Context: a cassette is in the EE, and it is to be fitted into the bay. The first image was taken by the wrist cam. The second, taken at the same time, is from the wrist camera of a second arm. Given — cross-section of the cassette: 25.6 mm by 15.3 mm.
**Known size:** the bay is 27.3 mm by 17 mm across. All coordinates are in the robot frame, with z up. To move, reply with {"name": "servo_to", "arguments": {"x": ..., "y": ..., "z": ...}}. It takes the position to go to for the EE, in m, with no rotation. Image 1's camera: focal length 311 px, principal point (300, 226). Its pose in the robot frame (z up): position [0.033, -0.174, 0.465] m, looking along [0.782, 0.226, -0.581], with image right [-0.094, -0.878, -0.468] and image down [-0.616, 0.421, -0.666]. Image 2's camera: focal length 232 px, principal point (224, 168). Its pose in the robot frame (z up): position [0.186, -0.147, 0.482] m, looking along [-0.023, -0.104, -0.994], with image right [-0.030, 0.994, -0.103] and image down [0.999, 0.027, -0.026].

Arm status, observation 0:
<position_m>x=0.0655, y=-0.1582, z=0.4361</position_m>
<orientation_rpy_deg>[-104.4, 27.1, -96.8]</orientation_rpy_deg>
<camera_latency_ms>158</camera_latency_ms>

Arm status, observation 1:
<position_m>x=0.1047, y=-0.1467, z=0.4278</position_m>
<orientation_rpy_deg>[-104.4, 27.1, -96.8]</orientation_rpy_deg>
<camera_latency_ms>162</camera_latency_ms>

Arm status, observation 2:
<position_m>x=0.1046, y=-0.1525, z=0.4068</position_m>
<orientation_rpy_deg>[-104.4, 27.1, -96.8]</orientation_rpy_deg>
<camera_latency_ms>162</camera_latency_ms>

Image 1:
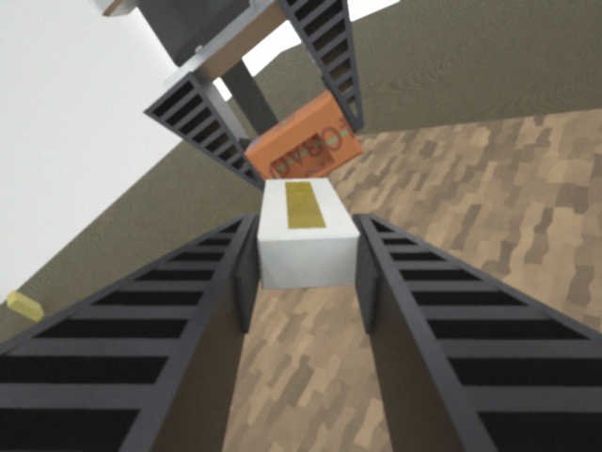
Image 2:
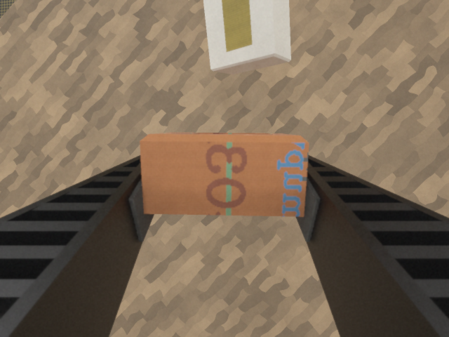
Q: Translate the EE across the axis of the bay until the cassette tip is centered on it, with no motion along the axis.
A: {"name": "servo_to", "arguments": {"x": 0.1056, "y": -0.1582, "z": 0.4118}}

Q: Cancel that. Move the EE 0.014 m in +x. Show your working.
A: Now at x=0.1046, y=-0.1525, z=0.4068
Move by x=0.0140, y=0.0000, z=0.0000
x: 0.1046 + 0.0140 = 0.1186
y: -0.1525 + 0.0000 = -0.1525
z: 0.4068 + 0.0000 = 0.4068
So: {"name": "servo_to", "arguments": {"x": 0.1186, "y": -0.1525, "z": 0.4068}}

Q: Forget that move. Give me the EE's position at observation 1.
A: x=0.1047, y=-0.1467, z=0.4278
